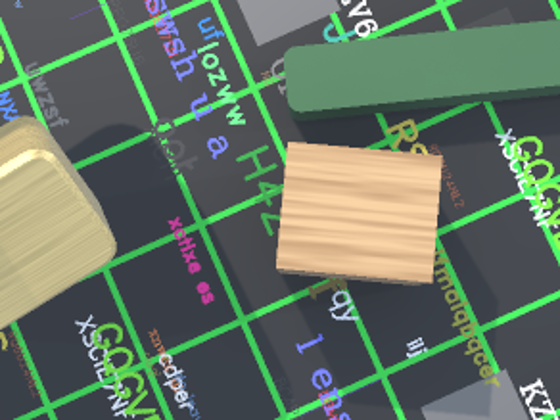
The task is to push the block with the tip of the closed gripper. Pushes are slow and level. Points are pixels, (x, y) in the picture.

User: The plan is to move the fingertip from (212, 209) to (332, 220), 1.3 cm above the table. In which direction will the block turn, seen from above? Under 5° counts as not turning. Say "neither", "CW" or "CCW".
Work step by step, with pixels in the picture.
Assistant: In the picture, it goes mostly right.
The center of mass is at (355, 218).
The push's line passes through the center of mass.
Pushing right, through the center of mass, slides it with almost no turn.
Answer: neither
